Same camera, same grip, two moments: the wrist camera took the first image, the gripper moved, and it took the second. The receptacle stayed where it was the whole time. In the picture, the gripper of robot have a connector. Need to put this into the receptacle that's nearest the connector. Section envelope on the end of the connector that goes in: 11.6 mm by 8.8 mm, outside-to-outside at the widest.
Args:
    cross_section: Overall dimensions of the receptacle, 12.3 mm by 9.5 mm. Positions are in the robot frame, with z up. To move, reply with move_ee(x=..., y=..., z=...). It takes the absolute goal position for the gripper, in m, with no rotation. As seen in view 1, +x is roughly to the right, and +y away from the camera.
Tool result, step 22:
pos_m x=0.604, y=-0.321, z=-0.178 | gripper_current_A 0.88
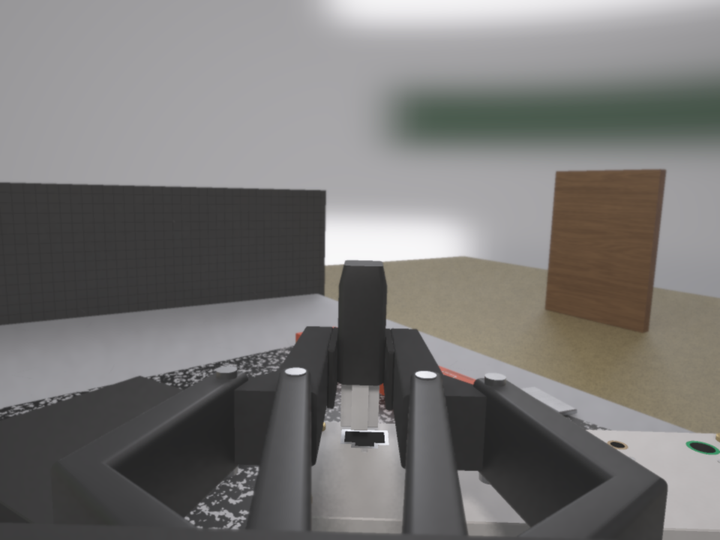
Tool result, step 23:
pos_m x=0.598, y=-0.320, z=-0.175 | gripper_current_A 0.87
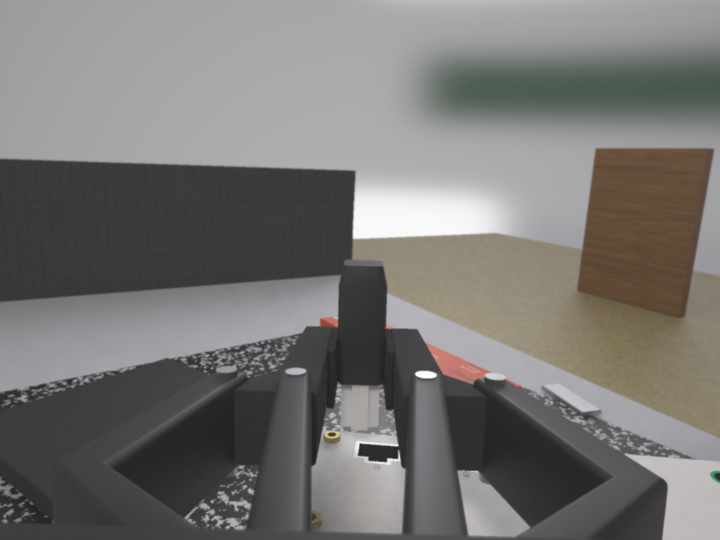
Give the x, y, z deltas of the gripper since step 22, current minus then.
x=-0.006, y=0.001, z=0.003
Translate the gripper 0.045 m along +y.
move_ee(x=0.598, y=-0.275, z=-0.175)
